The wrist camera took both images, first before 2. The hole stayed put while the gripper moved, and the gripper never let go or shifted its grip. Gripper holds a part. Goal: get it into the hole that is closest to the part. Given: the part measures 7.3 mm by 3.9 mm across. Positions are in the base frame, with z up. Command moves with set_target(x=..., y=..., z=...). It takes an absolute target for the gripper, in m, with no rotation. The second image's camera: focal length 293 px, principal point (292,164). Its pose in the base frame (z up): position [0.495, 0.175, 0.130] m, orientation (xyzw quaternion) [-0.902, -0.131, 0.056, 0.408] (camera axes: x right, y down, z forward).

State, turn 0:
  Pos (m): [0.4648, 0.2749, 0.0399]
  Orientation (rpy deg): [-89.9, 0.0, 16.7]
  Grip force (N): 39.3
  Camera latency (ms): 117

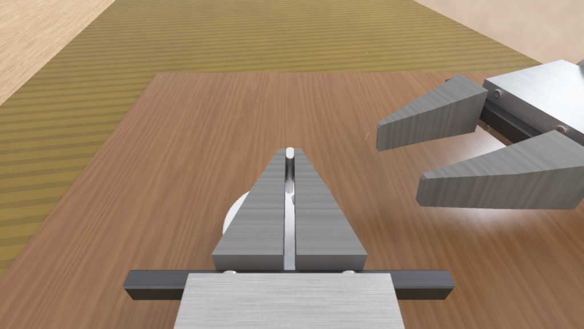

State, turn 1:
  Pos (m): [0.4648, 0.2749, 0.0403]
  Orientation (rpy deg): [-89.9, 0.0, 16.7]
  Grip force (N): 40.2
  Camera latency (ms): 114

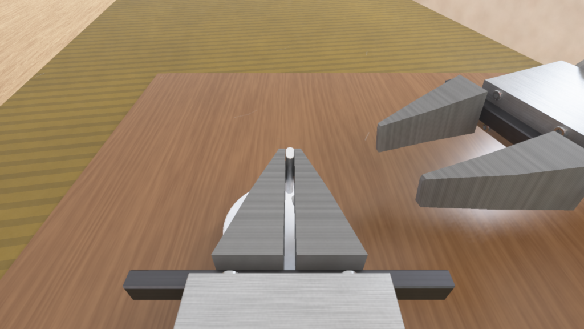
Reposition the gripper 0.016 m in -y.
set_target(x=0.4648, y=0.2589, z=0.0403)
